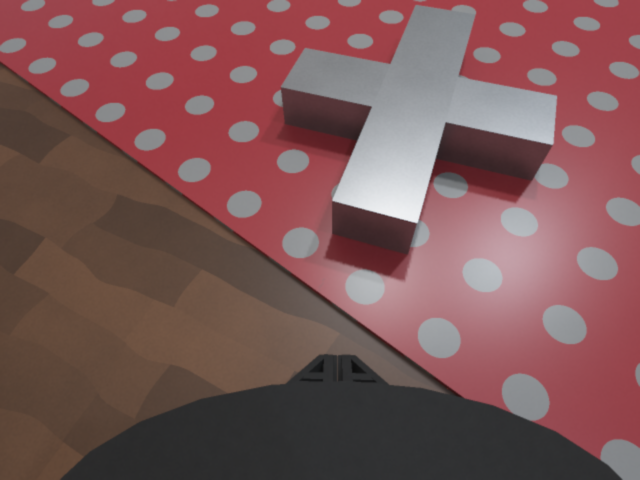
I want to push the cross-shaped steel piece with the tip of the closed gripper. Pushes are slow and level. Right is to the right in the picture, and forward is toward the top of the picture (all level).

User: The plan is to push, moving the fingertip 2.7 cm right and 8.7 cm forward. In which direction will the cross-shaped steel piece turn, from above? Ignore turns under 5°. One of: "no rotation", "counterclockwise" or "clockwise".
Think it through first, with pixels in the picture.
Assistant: The push goes from (337, 368) to (407, 127).
In the picture, it goes mostly up.
The center of mass is at (412, 110).
The push's line passes through the center of mass.
Pushing up, through the center of mass, slides it with almost no turn.
Answer: no rotation
